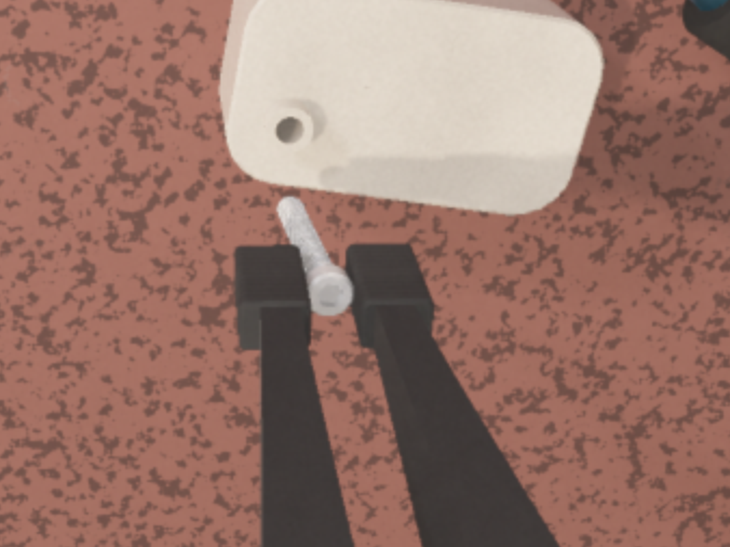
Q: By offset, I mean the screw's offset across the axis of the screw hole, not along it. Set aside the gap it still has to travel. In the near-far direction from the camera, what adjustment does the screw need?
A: Move it nearer the camera.
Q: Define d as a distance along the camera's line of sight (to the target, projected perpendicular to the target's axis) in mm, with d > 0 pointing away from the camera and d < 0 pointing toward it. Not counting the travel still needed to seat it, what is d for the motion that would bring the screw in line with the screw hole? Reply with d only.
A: -8.9
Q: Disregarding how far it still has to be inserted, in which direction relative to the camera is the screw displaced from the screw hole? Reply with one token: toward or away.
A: away
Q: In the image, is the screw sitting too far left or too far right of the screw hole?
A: Left
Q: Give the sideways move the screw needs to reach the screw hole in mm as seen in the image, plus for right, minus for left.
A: +3.2 mm
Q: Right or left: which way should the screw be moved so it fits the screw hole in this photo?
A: right
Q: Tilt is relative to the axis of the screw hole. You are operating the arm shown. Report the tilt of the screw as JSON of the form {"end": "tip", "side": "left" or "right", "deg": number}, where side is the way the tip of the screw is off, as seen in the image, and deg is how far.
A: {"end": "tip", "side": "left", "deg": 4.3}
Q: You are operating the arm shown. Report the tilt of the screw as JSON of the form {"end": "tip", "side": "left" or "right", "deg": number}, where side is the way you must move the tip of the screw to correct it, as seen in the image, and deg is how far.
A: {"end": "tip", "side": "right", "deg": 4.3}
